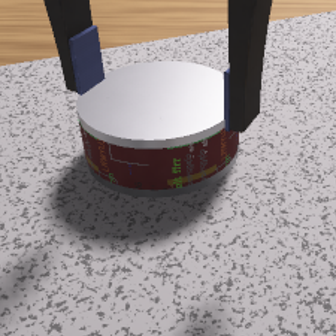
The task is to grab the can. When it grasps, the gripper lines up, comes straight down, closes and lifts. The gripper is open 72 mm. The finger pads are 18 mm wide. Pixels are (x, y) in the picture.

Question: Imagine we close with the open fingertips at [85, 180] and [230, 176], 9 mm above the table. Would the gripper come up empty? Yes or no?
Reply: Yes
